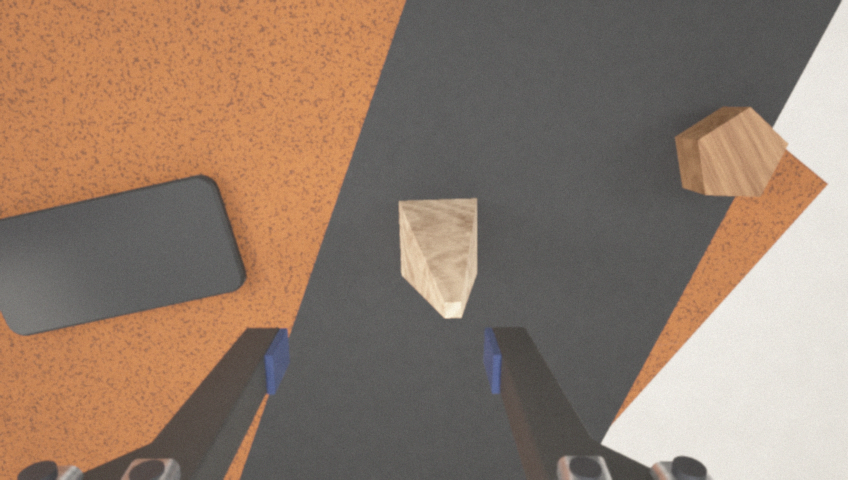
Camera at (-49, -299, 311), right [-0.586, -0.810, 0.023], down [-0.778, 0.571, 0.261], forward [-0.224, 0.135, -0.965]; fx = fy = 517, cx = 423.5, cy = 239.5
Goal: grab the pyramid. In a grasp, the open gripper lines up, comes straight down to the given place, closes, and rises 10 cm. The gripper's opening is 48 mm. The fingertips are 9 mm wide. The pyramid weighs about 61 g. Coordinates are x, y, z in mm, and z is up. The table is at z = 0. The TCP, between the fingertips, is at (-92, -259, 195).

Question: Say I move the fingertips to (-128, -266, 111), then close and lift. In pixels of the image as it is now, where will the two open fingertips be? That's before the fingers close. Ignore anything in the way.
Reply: (403, 306) and (518, 306)

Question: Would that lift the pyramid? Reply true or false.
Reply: true
